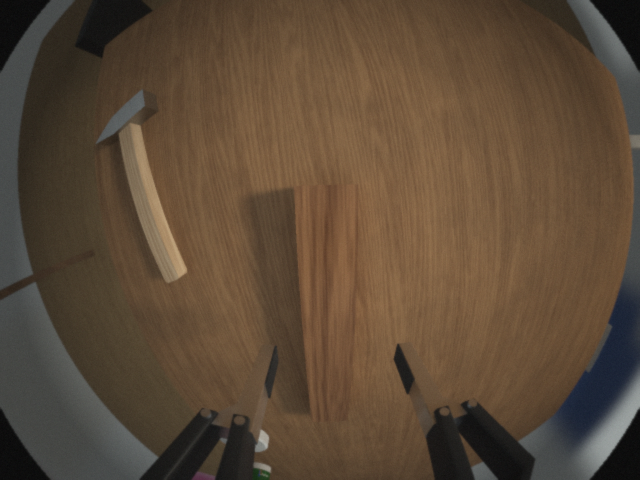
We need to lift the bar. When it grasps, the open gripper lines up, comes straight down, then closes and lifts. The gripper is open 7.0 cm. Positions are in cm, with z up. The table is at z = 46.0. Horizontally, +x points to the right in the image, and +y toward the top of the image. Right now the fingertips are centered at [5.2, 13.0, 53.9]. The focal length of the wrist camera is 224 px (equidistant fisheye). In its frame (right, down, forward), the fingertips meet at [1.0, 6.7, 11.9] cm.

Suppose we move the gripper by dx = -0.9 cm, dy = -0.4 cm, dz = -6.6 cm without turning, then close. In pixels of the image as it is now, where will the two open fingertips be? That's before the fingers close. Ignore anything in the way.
[280, 304] and [362, 304]

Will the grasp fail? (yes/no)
no

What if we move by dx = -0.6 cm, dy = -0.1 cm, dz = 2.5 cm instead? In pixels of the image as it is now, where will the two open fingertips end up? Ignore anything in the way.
[259, 384] and [395, 383]

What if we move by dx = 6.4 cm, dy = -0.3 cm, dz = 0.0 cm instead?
[385, 356] and [476, 341]

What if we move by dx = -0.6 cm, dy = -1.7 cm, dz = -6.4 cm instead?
[285, 318] and [365, 318]

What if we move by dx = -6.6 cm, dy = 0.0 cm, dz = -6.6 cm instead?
[219, 297] and [296, 301]

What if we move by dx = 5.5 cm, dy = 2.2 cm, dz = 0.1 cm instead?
[376, 324] and [478, 312]

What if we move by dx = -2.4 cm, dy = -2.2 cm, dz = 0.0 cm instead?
[245, 374] and [353, 378]

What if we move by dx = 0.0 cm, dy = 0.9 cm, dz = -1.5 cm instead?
[280, 326] and [391, 325]

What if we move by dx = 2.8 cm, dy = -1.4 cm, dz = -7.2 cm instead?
[324, 311] and [399, 309]
